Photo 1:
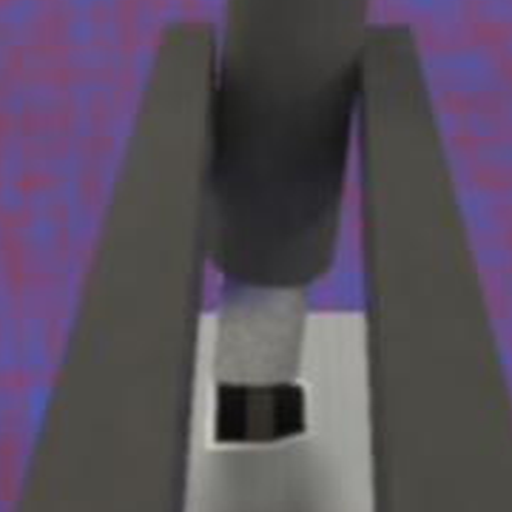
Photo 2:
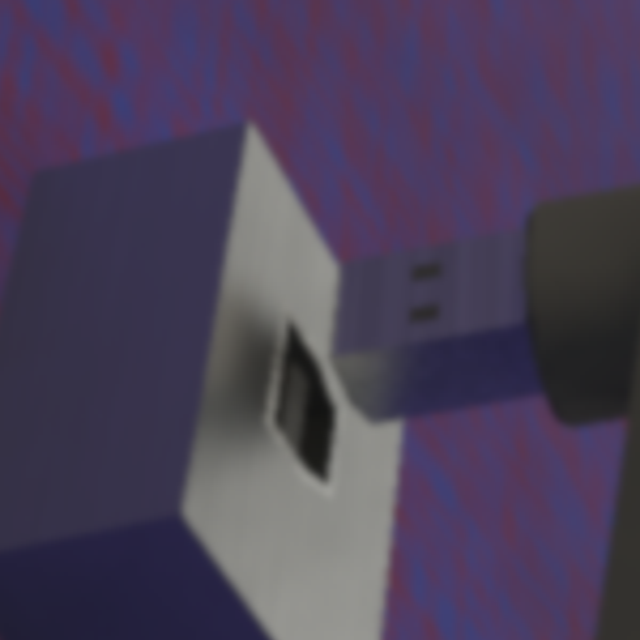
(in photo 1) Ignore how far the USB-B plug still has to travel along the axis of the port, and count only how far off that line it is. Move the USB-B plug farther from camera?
No

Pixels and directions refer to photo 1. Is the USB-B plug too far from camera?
Yes

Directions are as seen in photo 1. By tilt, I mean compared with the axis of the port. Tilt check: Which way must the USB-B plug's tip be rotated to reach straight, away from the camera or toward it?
The tip must be rotated 3° away from the camera.

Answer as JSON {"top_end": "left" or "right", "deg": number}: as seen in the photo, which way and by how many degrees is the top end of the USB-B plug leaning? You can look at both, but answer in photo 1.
{"top_end": "right", "deg": 5}

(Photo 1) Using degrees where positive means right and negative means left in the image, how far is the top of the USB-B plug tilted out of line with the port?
5°

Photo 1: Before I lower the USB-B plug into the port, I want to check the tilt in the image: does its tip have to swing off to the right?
Yes
